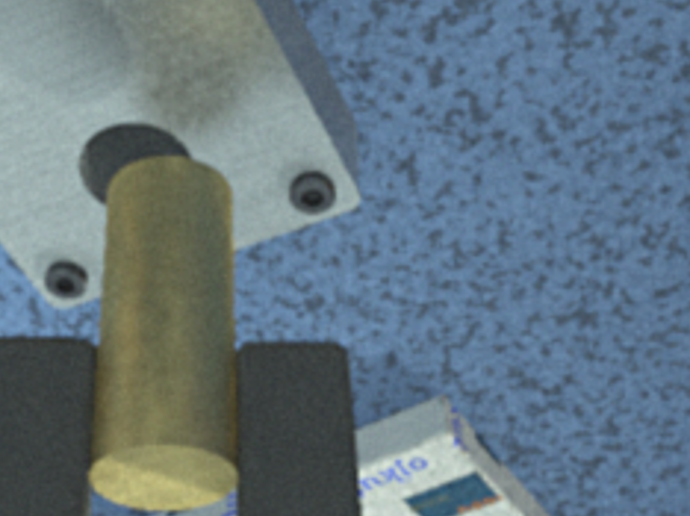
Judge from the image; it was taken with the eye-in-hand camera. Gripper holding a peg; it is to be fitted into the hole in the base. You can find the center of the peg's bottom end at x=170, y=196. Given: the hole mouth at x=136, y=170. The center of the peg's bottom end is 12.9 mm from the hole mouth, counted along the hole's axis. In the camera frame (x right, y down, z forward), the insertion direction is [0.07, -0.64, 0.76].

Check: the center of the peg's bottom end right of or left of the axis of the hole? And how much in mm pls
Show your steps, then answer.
Tip at x=170, y=196, hole at x=136, y=170
Gap along the axis ≈ 12.9 mm
Pushed straight in, it lands at x=179, y=137
Its miss has a component of 36.1 px right
Scale that way ≈ 7.39 px/mm
Offset = 36.1 / 7.39 = 4.9 mm
=> 4.9 mm right

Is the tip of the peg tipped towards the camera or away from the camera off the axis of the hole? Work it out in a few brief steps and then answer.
If it were straight, the peg would be seen about 39° from end-on
It's seen about 51° from end-on
Its rear end leans 51 - 39 = 12° away from the camera, so its tip points towards the camera
=> Towards

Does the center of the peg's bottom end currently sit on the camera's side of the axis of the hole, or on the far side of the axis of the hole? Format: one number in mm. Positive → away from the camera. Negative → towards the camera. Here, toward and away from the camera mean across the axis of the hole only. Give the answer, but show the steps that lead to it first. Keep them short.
Tip at x=170, y=196, hole at x=136, y=170
Gap along the axis ≈ 12.9 mm
Pushed straight in, it lands at x=179, y=137
Its miss has a component of 40.0 px towards the camera
Scale that way ≈ 5.93 px/mm
Offset = 40.0 / 5.93 = 6.7 mm
=> -6.7

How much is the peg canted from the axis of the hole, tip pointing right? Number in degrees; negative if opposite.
-6
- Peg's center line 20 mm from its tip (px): x=167, y=331
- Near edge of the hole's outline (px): x=144, y=123
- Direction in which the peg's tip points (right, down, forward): [0.00, -0.80, 0.60]
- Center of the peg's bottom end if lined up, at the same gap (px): x=125, y=230
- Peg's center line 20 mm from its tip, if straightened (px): x=153, y=306
